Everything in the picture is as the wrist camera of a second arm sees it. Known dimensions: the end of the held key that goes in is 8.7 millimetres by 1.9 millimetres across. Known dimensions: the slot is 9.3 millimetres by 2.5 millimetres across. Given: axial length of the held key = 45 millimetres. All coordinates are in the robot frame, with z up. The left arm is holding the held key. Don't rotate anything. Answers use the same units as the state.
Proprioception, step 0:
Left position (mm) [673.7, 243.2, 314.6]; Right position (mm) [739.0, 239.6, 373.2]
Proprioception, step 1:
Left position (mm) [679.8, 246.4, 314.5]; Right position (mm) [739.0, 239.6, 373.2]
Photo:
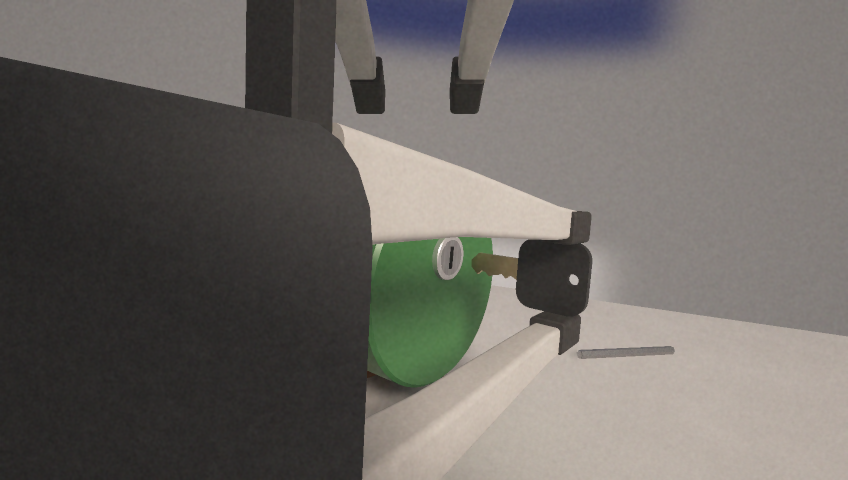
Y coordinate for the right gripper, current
239.6
